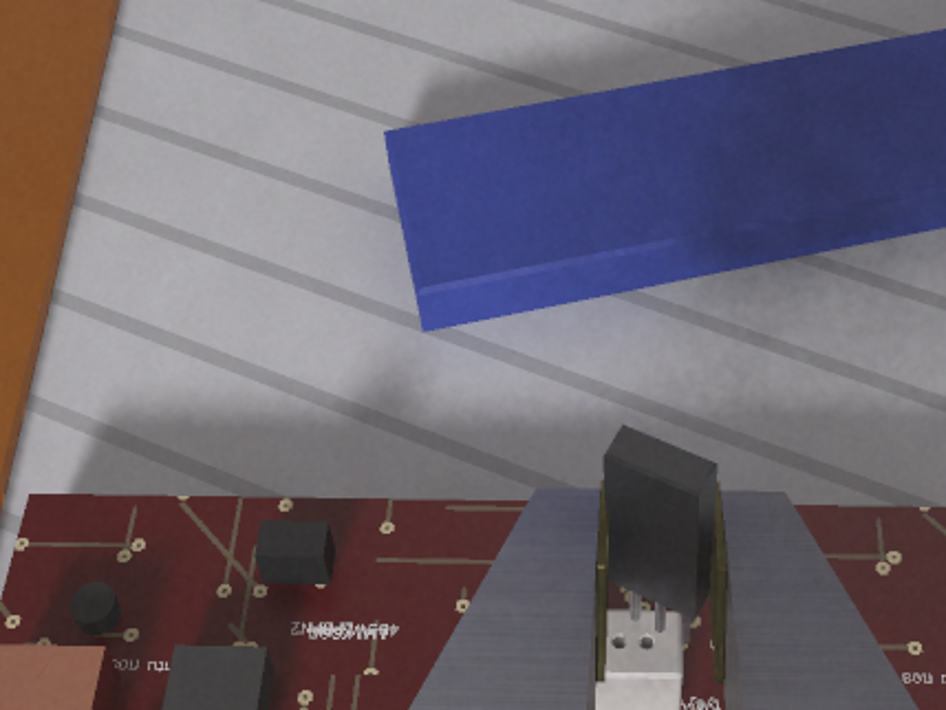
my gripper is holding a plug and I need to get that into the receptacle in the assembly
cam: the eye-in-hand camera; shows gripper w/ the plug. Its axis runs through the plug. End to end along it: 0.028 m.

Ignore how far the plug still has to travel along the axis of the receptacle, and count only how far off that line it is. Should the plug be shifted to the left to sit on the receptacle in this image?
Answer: Yes
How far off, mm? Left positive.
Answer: -3.8 mm
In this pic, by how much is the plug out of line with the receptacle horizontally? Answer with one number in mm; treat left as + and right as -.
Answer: -3.8 mm
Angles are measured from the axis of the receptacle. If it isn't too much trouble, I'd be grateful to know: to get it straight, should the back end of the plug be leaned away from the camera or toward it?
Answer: Toward
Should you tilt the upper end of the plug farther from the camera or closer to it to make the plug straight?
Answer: closer
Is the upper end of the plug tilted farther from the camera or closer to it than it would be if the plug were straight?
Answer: farther
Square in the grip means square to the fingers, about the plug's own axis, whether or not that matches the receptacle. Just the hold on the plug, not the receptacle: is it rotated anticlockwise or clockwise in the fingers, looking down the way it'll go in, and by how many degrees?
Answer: Clockwise, 26°
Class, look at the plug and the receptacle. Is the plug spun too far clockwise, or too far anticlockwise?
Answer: clockwise
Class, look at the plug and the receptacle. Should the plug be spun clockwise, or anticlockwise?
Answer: anticlockwise
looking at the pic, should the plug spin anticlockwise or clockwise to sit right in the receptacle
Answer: anticlockwise
